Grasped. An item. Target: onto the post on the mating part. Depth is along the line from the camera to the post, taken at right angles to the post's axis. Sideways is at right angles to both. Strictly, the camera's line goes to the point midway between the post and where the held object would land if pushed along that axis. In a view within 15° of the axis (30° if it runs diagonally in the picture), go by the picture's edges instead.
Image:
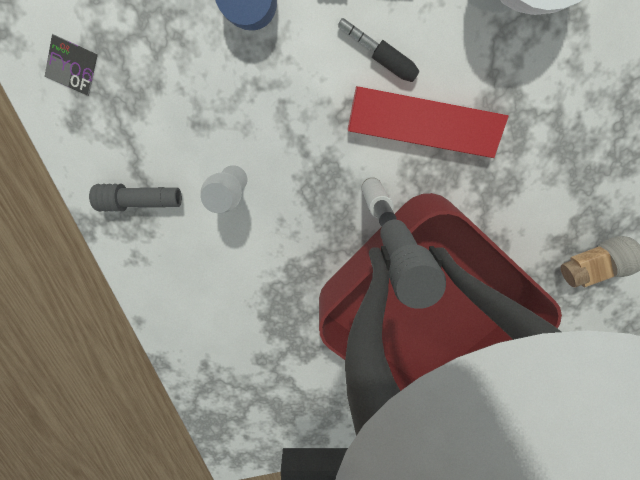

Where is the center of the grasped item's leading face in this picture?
(393, 232)

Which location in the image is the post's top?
(387, 220)

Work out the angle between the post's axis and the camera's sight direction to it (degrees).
21

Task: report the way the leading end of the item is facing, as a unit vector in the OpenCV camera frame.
[0.00, -0.37, 0.93]

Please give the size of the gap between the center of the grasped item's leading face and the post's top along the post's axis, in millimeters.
20.0

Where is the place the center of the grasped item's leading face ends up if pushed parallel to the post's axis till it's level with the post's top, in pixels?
(387, 220)

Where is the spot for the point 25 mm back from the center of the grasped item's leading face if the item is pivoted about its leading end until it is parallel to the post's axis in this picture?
(402, 250)

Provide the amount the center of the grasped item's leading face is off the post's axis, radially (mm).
0.0
